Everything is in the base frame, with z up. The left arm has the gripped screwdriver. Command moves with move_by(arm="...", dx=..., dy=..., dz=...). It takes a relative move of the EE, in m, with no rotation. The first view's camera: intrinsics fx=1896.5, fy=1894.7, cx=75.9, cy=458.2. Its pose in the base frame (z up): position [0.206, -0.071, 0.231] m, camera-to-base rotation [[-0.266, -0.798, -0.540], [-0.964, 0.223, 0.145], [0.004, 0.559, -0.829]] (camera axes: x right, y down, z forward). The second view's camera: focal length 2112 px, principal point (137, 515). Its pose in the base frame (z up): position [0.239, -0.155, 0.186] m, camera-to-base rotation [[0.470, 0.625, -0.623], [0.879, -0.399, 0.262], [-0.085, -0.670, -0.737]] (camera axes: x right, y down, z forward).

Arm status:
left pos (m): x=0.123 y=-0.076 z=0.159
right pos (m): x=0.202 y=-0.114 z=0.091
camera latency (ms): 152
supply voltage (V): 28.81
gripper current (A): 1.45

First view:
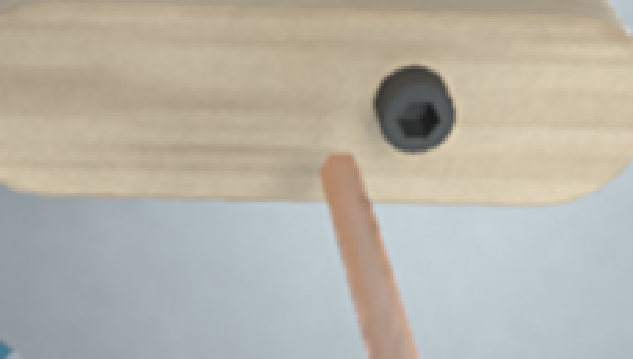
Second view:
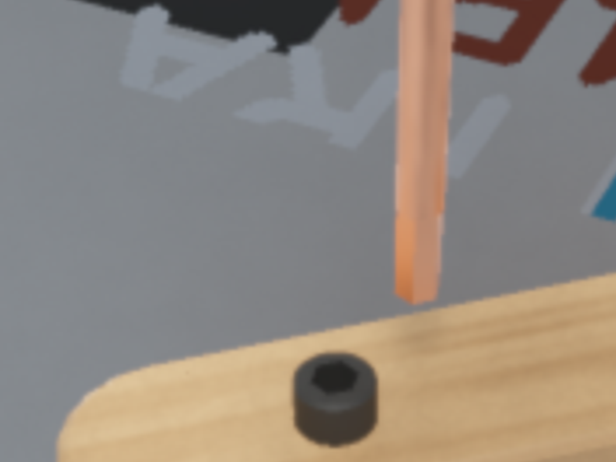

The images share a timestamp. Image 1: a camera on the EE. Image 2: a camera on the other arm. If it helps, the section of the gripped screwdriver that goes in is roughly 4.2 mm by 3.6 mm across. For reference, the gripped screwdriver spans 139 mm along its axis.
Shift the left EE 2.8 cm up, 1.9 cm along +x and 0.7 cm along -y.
move_by(arm="left", dx=0.019, dy=-0.007, dz=0.028)
